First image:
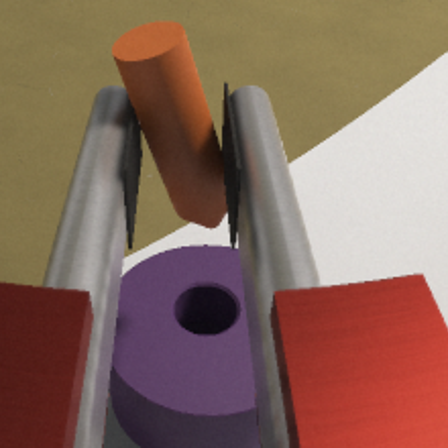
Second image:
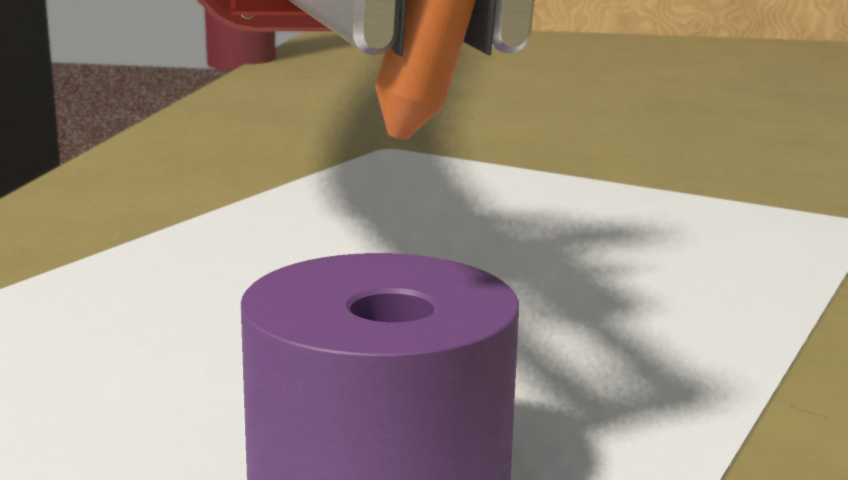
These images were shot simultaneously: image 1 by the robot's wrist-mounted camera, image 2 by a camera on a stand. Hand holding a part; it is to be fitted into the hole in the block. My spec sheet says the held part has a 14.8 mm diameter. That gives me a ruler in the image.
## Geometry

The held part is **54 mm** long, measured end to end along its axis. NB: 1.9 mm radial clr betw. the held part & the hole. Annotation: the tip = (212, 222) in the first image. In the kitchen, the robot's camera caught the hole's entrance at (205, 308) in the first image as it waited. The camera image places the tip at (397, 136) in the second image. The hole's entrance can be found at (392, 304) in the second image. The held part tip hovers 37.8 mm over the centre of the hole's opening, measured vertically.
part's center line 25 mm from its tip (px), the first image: (186, 150)
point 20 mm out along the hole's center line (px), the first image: (210, 268)
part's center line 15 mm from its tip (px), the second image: (417, 67)
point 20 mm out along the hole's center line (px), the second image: (393, 217)
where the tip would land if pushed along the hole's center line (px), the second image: (395, 305)
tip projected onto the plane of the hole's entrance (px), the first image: (204, 305)
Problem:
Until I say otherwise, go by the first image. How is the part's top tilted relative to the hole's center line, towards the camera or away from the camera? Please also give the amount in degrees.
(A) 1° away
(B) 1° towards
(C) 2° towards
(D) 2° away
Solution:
C
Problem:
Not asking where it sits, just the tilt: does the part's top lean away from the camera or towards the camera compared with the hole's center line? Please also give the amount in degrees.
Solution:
2° towards
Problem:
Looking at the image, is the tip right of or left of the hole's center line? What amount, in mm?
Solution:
0.5 mm left
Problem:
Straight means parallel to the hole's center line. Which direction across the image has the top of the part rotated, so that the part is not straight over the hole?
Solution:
Left
